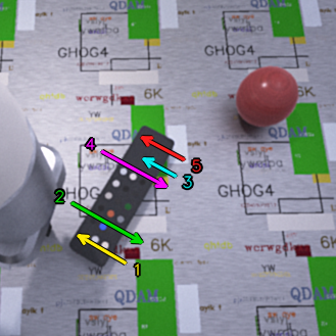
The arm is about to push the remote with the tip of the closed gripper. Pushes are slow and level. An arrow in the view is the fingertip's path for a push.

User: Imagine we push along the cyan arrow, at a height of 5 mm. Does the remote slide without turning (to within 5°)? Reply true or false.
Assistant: false
